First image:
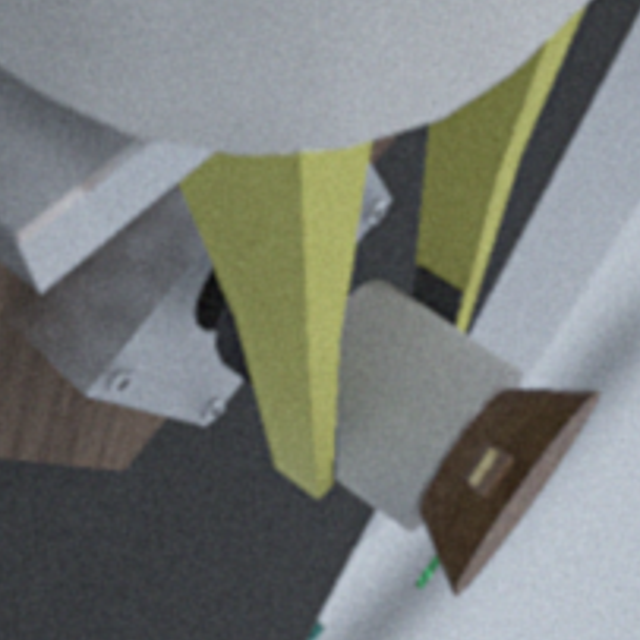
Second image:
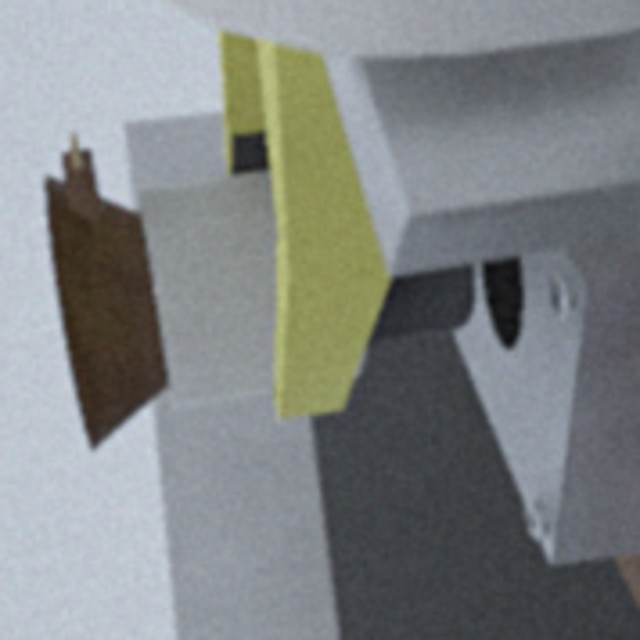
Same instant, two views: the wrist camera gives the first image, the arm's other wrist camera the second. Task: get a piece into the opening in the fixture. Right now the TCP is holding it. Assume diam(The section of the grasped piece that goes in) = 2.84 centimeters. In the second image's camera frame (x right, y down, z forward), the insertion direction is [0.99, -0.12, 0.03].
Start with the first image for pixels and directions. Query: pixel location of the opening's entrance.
(244, 280)
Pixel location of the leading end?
(258, 308)
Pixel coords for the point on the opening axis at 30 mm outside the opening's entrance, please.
(343, 365)
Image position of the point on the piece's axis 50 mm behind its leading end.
(450, 441)
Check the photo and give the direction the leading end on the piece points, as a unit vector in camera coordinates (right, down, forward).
[-0.78, -0.56, 0.26]
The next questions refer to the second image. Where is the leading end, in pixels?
(450, 252)
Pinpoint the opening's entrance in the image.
(499, 271)
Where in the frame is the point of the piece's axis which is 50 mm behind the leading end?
(176, 296)
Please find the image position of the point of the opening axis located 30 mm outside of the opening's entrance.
(336, 291)
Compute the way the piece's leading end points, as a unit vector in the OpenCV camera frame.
[0.98, -0.16, 0.12]
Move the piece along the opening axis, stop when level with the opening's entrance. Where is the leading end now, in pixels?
(497, 247)
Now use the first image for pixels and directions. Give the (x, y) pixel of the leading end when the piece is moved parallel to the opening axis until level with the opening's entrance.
(230, 284)
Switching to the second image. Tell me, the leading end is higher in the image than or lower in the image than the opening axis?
higher
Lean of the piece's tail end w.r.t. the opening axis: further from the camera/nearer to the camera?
nearer
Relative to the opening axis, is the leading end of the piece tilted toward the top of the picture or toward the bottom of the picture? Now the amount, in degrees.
up, 2 degrees
